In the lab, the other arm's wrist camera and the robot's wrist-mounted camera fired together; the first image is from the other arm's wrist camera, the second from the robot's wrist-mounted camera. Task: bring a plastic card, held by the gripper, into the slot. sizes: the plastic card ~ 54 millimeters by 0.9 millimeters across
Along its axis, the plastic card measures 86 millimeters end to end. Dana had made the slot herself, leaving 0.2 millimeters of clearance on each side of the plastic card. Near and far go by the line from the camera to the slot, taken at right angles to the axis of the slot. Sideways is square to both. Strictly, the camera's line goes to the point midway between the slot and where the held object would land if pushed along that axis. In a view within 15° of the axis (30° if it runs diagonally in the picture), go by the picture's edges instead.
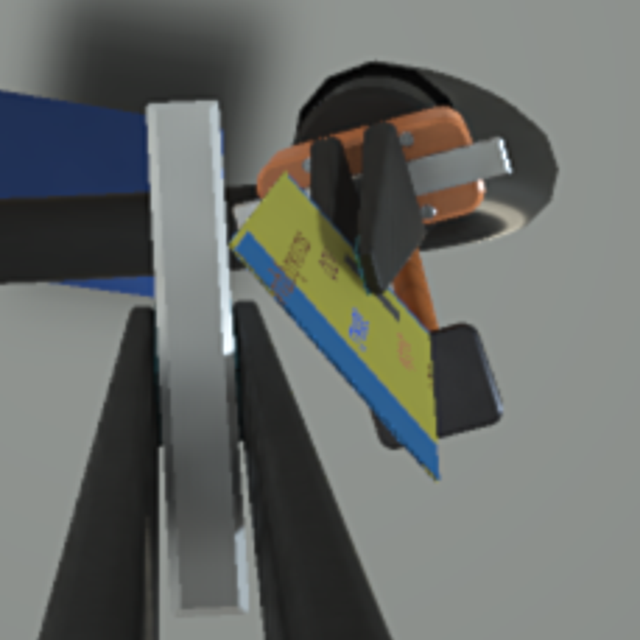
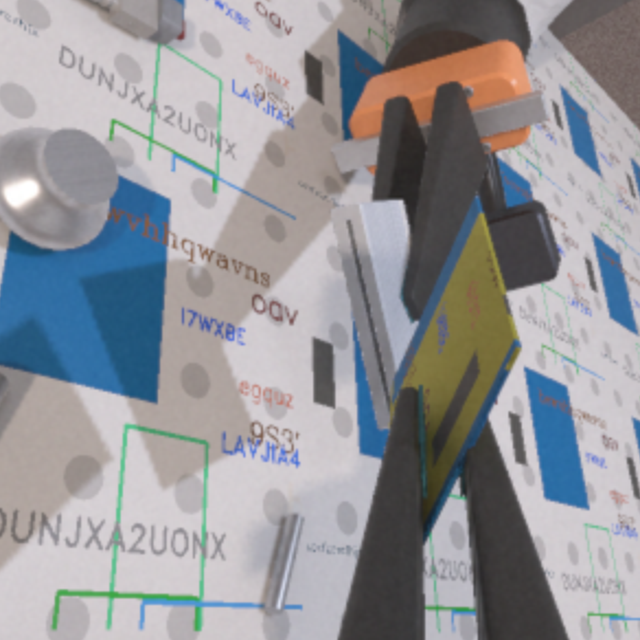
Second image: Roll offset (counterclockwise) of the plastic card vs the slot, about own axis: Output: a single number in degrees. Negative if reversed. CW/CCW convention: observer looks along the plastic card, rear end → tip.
-37
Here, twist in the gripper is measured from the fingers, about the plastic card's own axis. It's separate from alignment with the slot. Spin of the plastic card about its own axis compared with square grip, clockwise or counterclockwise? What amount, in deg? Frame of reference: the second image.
26° clockwise
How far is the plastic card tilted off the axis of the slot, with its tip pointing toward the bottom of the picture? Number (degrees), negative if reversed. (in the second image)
-19
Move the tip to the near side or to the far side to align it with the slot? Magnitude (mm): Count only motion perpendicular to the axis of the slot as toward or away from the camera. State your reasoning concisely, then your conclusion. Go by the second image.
Tip at x=433, y=292, slot at x=369, y=317
Gap along the axis ≈ 13.2 mm
Pushed straight in, it lands at x=446, y=286
Its miss has a component of 83.0 px to the near side
Scale that way ≈ 3.5 px/mm
Offset = 83.0 / 3.5 = 23.7 mm
=> 23.7 mm to the far side
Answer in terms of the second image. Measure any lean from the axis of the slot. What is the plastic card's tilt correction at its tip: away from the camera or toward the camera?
The tip needs 8° toward the camera.
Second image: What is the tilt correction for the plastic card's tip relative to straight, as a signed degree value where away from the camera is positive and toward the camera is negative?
-8°
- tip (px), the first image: x=332, y=362
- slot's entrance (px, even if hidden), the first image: x=195, y=345
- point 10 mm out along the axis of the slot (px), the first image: x=195, y=345
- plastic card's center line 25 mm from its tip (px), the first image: x=341, y=320
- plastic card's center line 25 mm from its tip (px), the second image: x=436, y=333
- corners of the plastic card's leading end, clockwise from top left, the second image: x=472, y=200, x=476, y=202, x=397, y=378, x=393, y=377
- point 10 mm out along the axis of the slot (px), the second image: x=356, y=323
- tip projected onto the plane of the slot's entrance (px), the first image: x=343, y=363
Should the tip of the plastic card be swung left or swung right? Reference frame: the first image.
It should be swung right.
